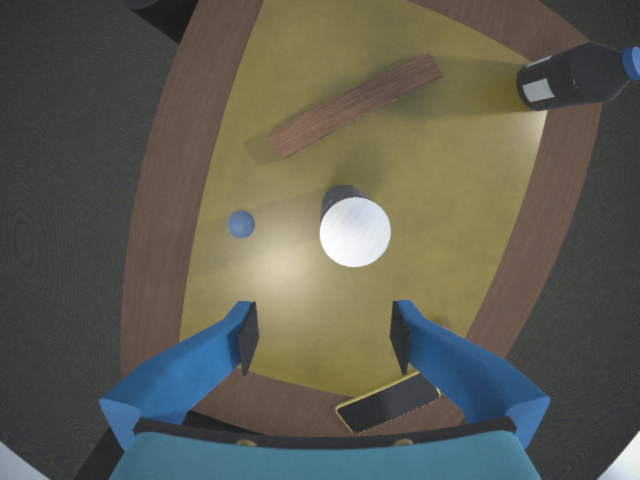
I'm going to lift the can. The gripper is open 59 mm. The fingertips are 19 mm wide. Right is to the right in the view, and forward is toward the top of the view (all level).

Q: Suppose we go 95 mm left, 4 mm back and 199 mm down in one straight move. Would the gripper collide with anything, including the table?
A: No.
